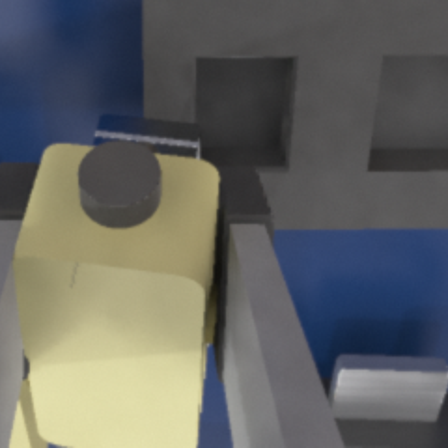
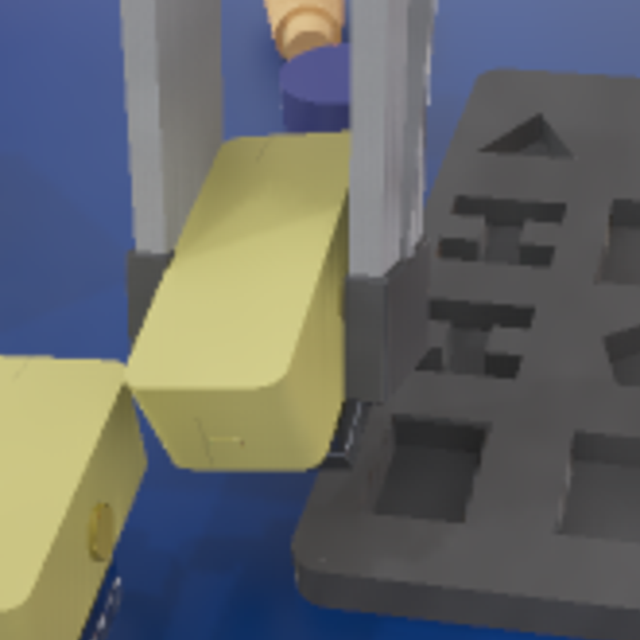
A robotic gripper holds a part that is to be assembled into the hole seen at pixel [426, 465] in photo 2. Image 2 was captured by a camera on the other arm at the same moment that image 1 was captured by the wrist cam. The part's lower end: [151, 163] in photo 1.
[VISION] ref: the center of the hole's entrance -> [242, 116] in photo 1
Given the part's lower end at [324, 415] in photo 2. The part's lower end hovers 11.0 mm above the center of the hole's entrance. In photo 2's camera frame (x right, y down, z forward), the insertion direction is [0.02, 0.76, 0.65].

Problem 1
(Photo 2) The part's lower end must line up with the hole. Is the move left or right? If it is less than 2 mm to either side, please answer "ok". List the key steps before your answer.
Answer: Tip at [324, 415], hole at [426, 465]
Gap along the axis ≈ 11.0 mm
Pushed straight in, it lands at [330, 463]
Its miss has a component of 95.3 px left
Scale that way ≈ 5.65 px/mm
Offset = 95.3 / 5.65 = 16.9 mm
Answer: Right
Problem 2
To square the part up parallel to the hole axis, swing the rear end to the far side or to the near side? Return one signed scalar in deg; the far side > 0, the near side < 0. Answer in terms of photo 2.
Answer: +8
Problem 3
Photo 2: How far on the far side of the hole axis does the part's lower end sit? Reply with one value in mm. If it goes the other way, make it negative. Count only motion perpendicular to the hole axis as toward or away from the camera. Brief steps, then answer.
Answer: Photo 2: tip at [324, 415], hole at [426, 465]
Photo 1: tip at [151, 163], hole at [242, 116]
Let g be the gap along the axis, d the offset away from photo 2's camera, and s the offset to the right in photo 2
s ≈ -16.9 mm
In photo 2 it looks 9.9 mm out along the axis: 0.75 g + 0.66 d + 0.03 s = 9.9
In photo 1 it looks 6.0 mm out along the axis: 0.6 g - 0.79 d - 0.11 s = 6.0
Solving: g = 11.1 mm, d = 3.2 mm
Answer: +3.2
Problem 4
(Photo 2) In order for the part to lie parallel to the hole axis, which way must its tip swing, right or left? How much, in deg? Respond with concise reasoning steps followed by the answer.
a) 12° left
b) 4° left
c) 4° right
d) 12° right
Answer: Tip at [324, 415]
30 mm back along its center line: [268, 294]
If it were straight, that would be at [306, 271]
The difference has a component of 39.3 px left
At about 6.32 px/mm, that's 39.3 / 6.32 = 6.2 mm
Its rear end leans asin(6.2 / 30) = 12° that way, so its tip points right
Answer: a
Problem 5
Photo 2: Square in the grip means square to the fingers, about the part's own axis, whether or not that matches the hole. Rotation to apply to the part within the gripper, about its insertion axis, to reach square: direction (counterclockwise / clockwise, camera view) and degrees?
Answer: clockwise, 2°
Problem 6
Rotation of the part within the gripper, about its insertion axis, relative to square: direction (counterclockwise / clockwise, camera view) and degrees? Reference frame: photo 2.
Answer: counterclockwise, 2°
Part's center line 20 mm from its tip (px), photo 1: [133, 259]
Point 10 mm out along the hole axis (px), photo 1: [247, 150]
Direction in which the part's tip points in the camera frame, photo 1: [0.15, -0.65, 0.75]
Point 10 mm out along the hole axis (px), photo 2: [423, 422]
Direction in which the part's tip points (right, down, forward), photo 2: [0.21, 0.62, 0.75]
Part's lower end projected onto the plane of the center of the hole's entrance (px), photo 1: [151, 125]
